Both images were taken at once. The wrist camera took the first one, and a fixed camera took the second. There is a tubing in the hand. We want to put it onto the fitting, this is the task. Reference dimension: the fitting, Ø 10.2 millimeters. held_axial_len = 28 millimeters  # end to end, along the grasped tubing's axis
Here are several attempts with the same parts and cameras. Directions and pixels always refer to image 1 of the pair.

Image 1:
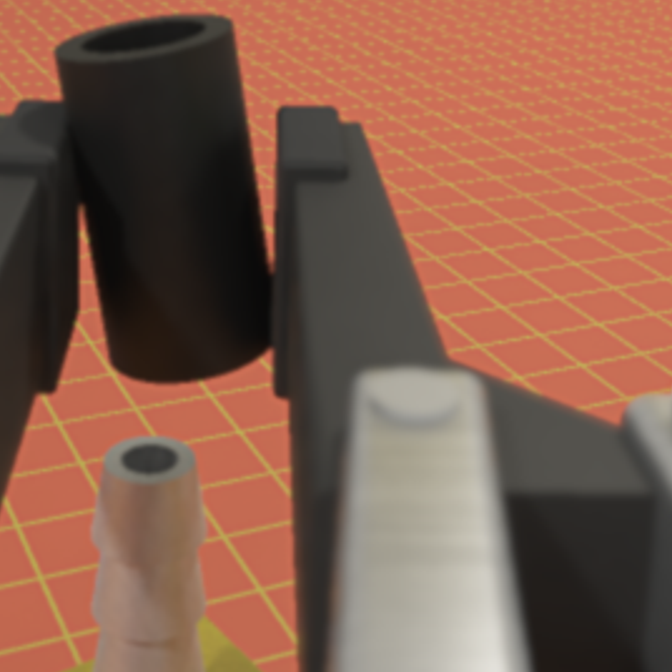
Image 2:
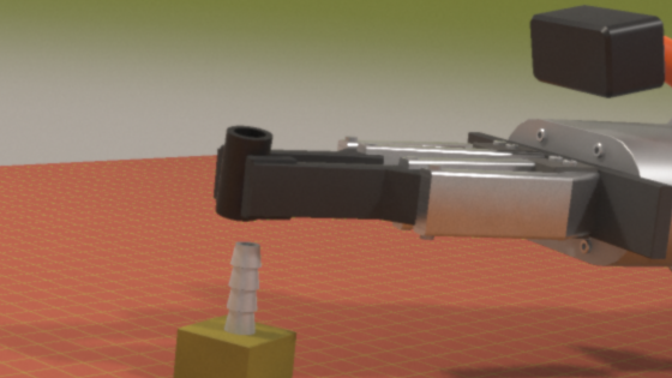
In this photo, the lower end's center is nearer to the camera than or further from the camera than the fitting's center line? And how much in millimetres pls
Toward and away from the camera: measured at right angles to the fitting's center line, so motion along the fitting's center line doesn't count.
2.8 mm further
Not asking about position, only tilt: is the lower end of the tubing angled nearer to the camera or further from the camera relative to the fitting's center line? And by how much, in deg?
1 degree nearer
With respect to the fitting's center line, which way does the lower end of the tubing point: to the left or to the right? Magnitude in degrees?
9 degrees right
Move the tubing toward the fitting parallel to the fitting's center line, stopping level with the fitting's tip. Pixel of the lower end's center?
(193, 442)

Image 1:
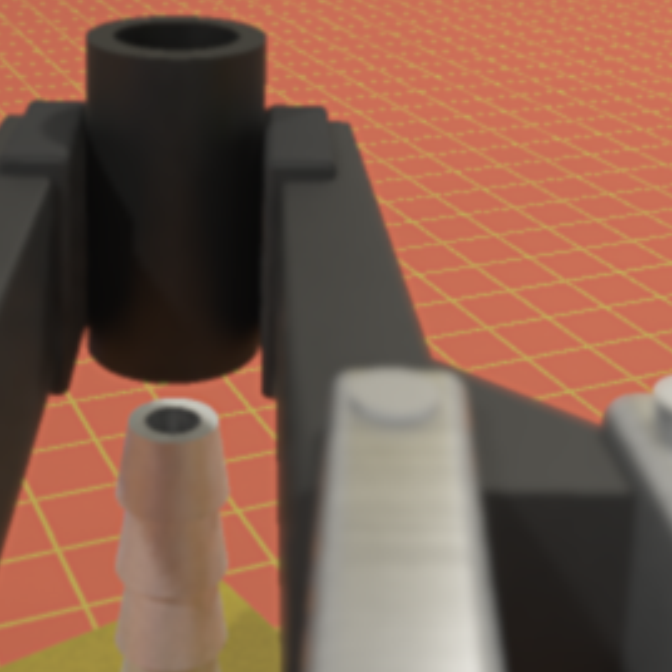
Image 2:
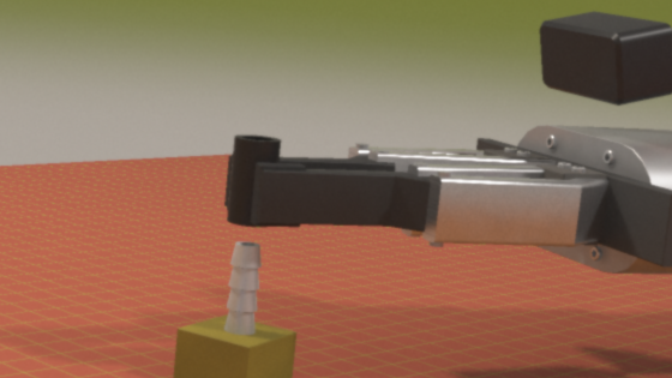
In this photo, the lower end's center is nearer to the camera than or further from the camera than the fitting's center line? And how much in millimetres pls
0.0 mm
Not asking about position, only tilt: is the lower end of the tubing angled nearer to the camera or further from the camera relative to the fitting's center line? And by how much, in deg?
0 degrees
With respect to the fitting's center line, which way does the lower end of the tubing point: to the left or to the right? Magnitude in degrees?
0 degrees
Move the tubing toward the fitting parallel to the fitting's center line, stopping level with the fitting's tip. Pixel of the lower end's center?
(173, 420)

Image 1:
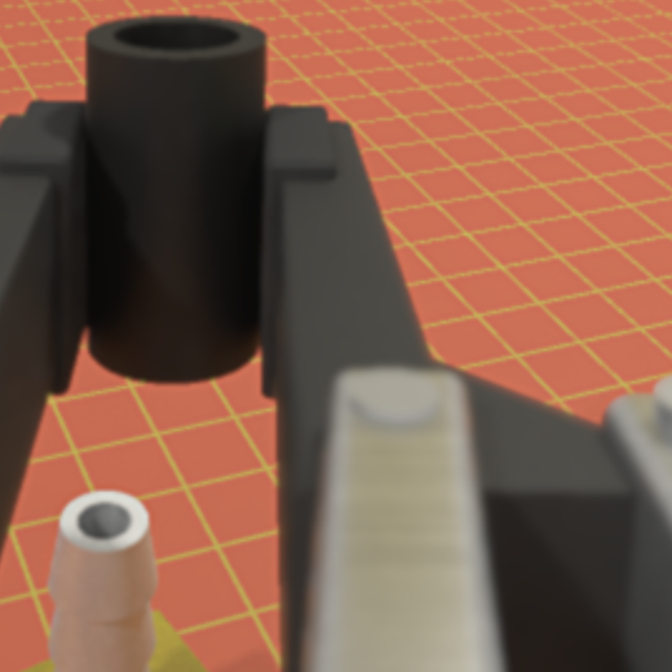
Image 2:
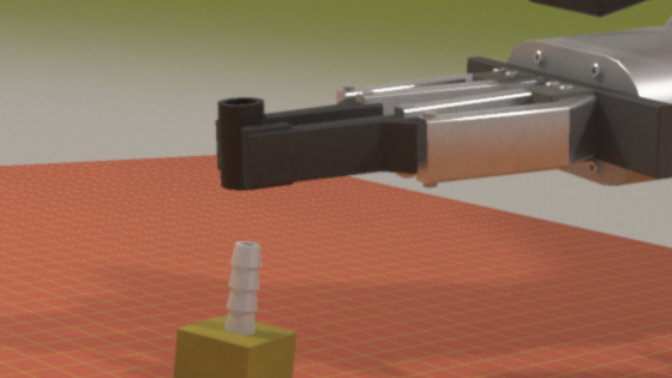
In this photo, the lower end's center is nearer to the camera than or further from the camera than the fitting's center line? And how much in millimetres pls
0.6 mm further
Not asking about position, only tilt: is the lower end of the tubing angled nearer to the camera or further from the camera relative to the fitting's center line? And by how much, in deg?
9 degrees nearer
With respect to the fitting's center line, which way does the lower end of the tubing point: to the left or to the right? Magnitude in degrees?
1 degree right
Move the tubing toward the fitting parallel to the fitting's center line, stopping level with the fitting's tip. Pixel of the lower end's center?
(167, 516)

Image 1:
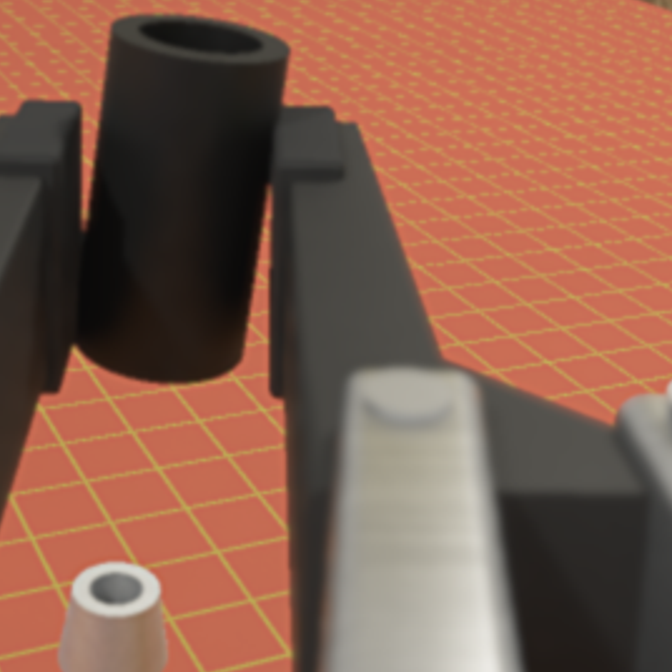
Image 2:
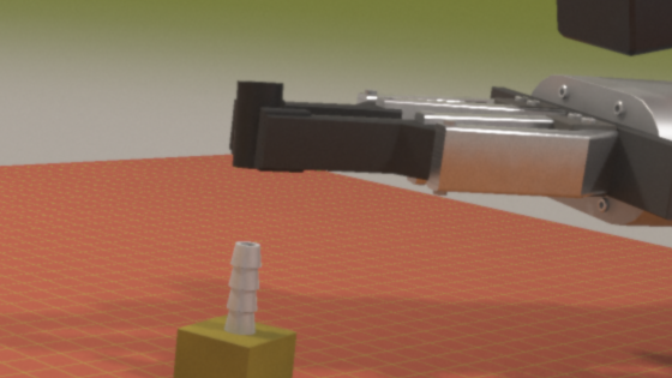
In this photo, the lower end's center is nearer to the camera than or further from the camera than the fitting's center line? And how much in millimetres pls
1.3 mm nearer
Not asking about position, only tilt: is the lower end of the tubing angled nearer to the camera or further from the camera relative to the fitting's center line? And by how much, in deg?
0 degrees
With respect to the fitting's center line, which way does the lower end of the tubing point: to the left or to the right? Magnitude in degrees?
4 degrees left
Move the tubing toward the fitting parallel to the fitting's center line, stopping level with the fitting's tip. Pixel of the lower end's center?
(144, 597)

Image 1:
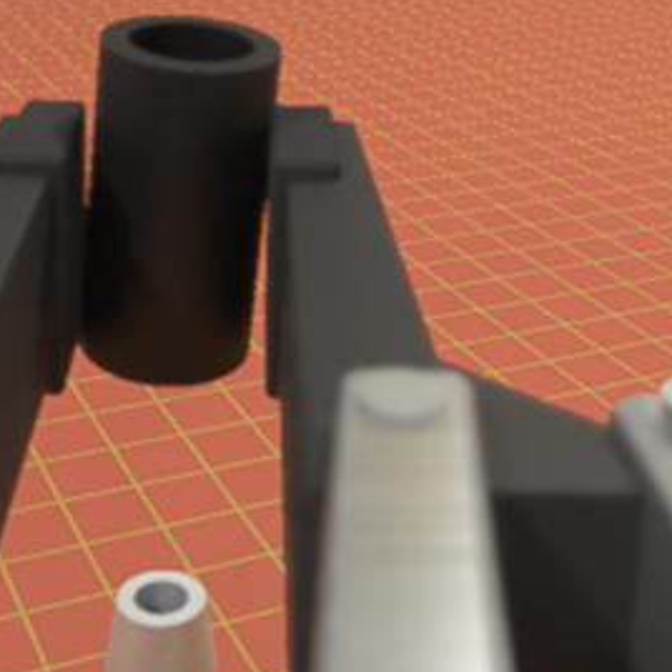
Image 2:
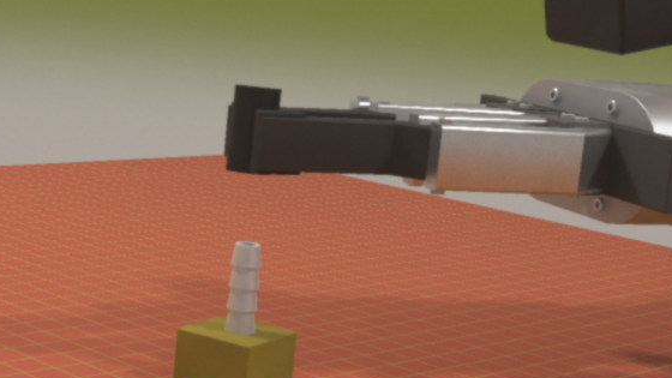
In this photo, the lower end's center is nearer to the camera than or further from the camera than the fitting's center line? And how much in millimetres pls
2.2 mm further
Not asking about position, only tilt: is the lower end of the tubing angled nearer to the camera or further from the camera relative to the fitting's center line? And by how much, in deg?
4 degrees further
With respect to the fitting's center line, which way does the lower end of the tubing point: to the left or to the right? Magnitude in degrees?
4 degrees left
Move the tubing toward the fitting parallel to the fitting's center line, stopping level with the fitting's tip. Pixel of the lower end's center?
(162, 582)

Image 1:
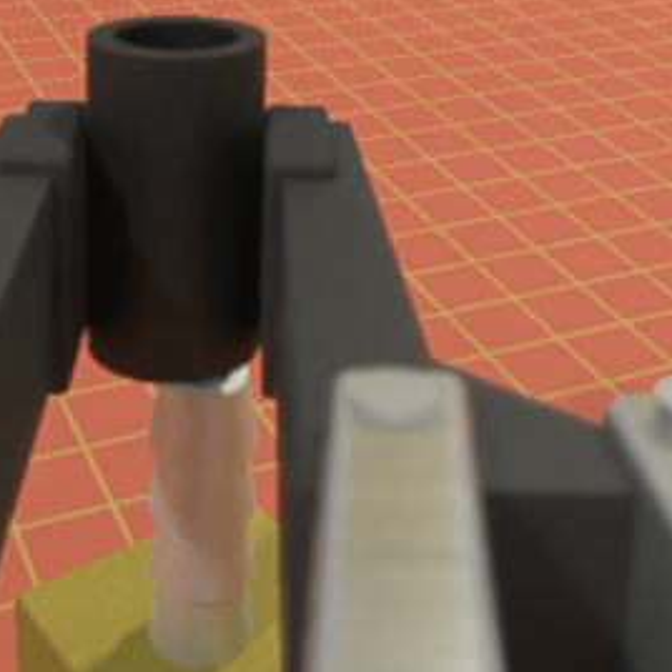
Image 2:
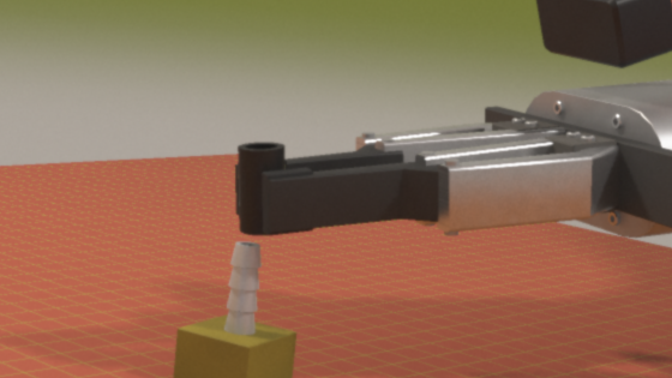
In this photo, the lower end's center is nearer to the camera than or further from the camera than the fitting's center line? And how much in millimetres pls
3.6 mm nearer
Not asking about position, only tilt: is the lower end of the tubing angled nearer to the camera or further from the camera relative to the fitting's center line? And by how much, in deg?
7 degrees nearer
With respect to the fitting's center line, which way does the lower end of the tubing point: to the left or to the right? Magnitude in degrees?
0 degrees
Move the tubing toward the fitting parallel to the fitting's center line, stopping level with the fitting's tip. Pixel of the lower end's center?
(173, 395)
